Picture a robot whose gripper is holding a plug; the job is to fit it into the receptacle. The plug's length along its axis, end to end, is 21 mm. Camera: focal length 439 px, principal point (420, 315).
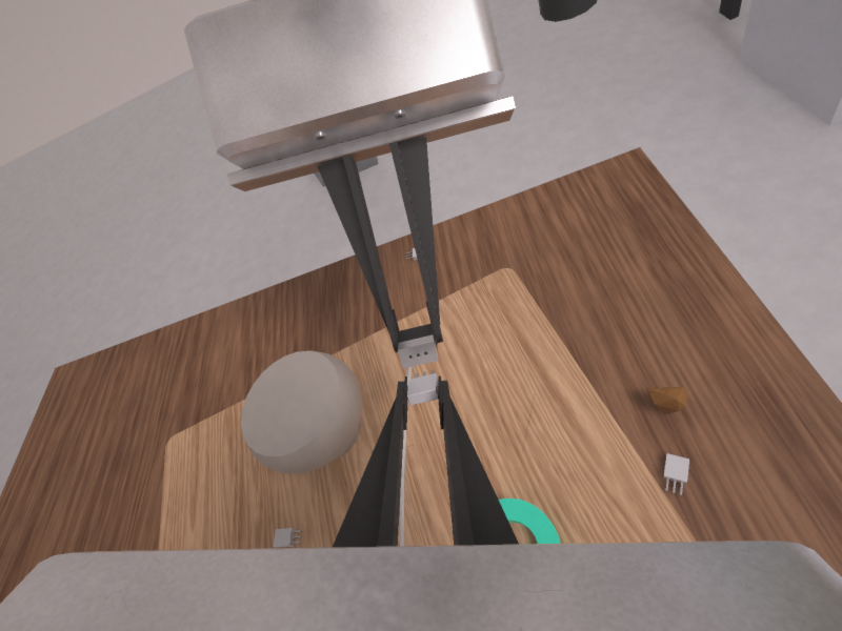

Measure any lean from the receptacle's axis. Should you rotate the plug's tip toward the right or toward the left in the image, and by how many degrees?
Toward the left, 2.5°
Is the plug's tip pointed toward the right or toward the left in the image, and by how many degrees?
Toward the right, 2.5°
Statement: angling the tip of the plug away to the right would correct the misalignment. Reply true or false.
false
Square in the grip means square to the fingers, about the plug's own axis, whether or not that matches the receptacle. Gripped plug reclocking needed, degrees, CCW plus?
-14.9°
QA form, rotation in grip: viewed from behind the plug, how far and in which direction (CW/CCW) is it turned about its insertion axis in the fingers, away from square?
14.9° CCW
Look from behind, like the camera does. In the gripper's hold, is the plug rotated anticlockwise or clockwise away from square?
It's rotated anticlockwise by 14.9 degrees.
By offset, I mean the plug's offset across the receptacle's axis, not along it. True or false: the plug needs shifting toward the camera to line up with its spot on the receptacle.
True
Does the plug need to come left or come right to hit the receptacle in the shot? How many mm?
Left, 2.7 mm
